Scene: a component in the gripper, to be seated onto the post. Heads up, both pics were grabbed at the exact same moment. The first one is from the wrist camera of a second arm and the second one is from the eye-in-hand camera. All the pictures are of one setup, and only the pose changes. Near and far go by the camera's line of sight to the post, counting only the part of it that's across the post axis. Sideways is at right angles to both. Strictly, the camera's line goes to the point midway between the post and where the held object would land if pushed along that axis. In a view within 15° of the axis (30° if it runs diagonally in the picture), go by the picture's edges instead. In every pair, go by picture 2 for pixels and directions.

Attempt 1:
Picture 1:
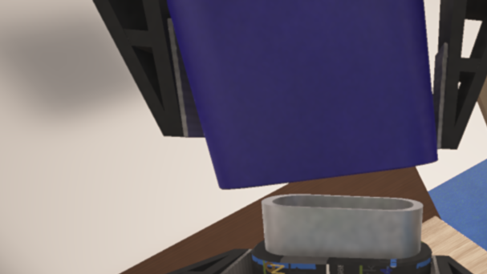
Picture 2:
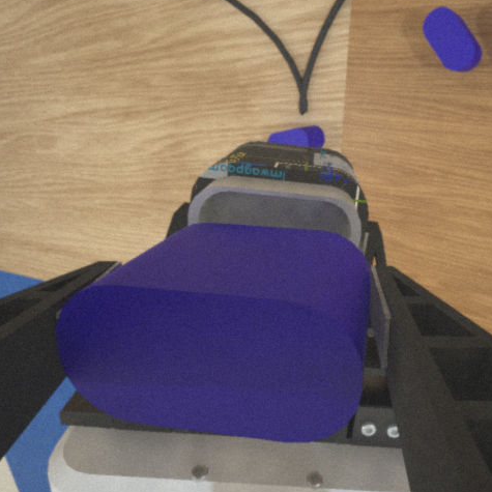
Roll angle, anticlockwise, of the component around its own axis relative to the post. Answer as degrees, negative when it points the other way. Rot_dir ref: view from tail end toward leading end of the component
5
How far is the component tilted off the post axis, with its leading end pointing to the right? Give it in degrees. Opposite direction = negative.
9
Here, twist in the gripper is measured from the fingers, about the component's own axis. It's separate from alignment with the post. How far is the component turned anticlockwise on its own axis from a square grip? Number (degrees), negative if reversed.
0
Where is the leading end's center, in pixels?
x=265, y=277
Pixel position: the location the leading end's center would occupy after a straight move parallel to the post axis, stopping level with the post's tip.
x=269, y=263

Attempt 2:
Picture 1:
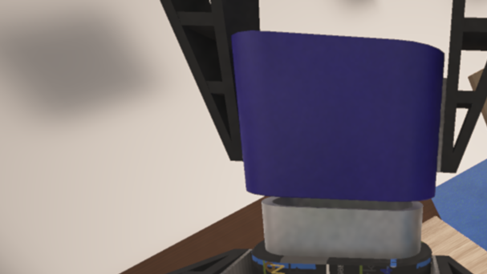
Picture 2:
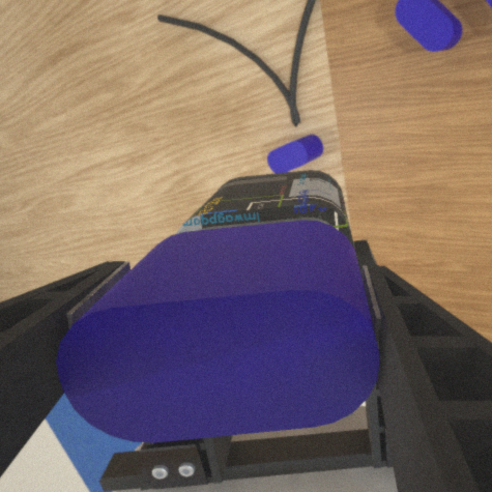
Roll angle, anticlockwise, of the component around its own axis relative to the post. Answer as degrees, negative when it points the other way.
0
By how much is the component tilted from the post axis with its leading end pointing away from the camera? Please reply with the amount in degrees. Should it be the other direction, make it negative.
0
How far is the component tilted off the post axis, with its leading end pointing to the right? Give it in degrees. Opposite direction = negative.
0
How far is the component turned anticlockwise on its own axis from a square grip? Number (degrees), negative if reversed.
7
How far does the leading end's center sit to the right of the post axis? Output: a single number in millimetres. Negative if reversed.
-0.5
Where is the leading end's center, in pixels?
x=253, y=276
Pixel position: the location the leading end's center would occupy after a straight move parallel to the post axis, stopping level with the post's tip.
x=254, y=271

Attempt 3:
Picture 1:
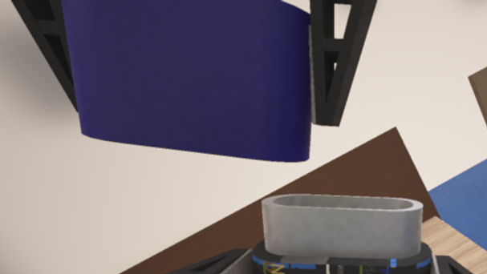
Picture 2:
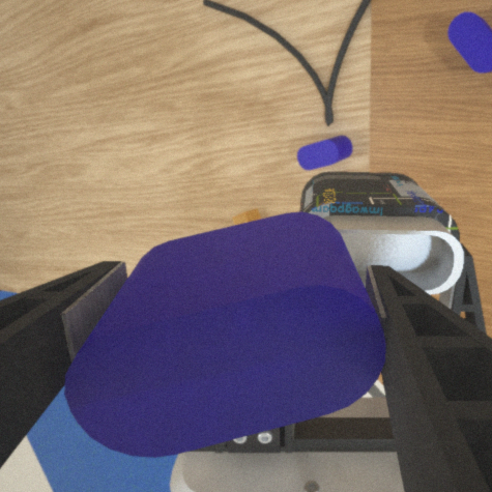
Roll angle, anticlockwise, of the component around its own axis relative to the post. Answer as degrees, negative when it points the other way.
13
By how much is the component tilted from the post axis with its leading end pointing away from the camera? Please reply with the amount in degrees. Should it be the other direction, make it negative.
-3
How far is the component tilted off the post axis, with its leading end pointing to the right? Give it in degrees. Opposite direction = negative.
-7
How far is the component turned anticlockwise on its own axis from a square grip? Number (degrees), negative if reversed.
13
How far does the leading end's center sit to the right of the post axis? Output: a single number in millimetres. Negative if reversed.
-32.5
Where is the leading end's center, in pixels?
x=243, y=275
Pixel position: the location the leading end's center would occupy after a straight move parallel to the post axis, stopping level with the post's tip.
x=252, y=254

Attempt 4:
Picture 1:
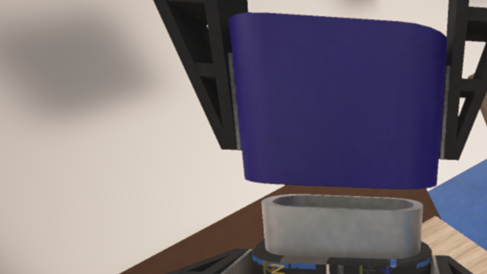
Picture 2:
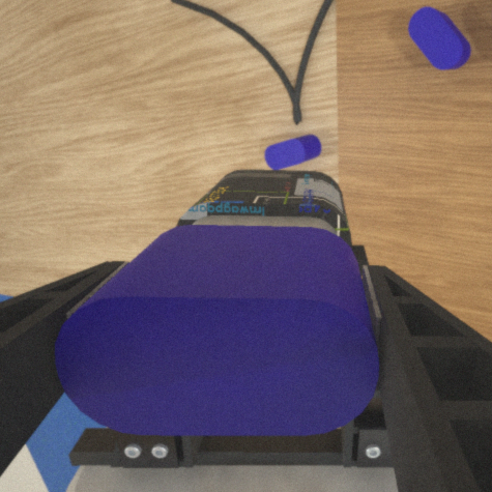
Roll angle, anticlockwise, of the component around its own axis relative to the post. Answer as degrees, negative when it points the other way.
0
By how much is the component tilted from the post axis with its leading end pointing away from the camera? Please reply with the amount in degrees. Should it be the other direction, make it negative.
0
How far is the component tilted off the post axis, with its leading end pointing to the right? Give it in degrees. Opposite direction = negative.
0
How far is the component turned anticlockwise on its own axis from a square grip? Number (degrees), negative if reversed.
0
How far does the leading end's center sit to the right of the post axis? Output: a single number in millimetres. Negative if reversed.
0.0
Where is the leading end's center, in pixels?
x=253, y=276
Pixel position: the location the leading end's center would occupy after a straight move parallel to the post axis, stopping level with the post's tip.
x=256, y=266

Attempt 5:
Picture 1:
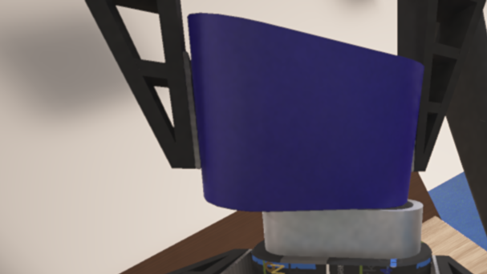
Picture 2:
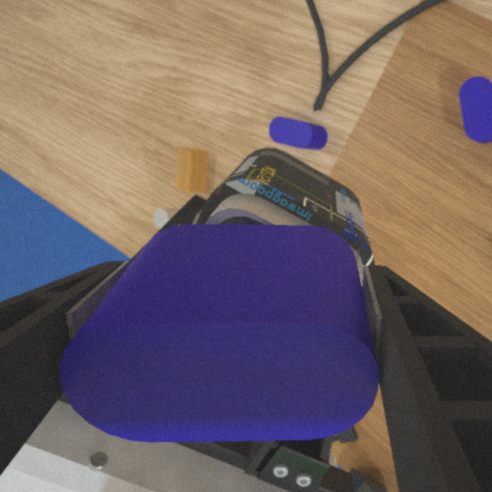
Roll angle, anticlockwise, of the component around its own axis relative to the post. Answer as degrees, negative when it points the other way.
28
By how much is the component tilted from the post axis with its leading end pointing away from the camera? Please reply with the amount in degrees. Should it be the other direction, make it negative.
-4
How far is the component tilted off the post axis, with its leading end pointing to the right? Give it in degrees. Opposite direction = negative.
-4
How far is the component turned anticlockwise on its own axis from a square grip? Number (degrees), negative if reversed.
0
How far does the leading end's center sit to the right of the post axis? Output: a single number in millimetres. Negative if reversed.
-6.6
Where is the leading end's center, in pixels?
x=251, y=273
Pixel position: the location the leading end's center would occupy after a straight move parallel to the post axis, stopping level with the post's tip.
x=252, y=269

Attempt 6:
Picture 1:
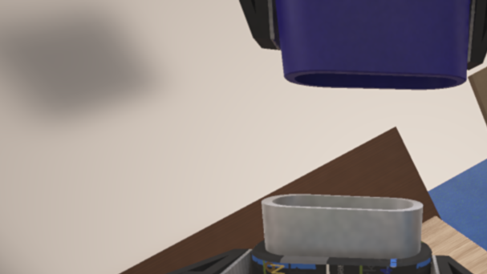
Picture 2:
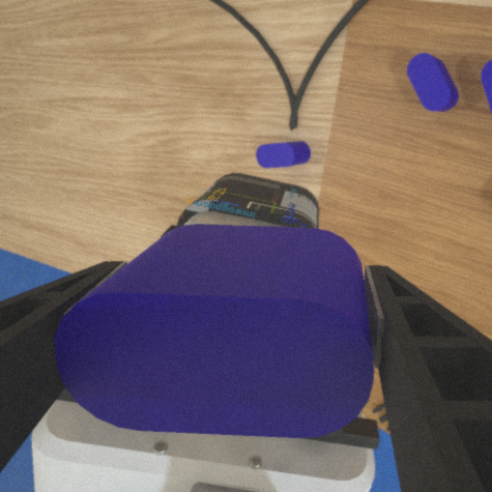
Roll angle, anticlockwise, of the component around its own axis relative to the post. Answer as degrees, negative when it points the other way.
11
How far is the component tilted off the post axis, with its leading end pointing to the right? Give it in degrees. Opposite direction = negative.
3
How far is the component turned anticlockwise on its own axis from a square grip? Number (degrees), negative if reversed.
0
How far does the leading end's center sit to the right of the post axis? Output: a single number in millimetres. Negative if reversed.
5.4
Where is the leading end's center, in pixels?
x=257, y=277
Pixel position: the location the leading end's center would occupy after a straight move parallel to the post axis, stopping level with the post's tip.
x=272, y=232
